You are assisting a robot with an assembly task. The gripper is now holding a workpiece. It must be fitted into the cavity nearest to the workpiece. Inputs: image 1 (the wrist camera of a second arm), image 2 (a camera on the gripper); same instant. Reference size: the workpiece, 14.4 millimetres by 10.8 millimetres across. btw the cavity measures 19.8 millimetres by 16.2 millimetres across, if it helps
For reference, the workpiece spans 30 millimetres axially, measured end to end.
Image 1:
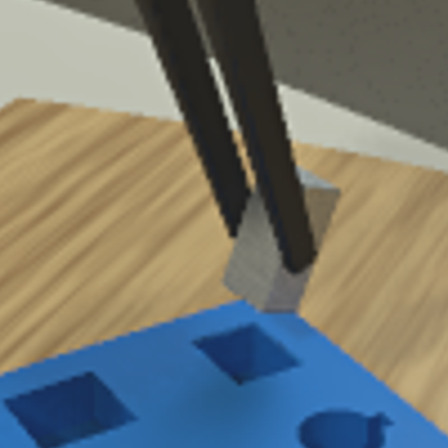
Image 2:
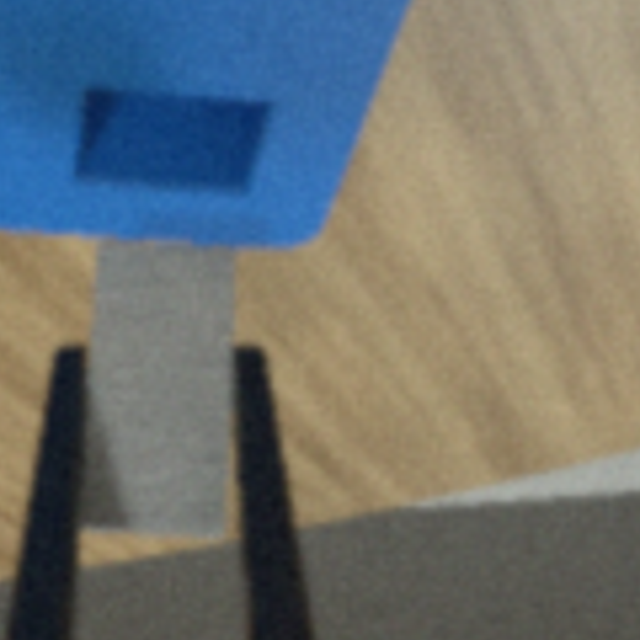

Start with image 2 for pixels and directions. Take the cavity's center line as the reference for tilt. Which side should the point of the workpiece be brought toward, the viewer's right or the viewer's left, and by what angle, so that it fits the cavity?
The viewer's left, 3°
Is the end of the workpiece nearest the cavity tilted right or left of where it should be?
right
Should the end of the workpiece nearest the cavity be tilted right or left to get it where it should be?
left
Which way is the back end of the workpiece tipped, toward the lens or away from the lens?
Away from the lens
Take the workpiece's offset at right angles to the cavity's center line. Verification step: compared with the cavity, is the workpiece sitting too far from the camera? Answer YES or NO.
YES
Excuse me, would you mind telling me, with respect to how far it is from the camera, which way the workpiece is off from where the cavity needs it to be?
Too far from the camera
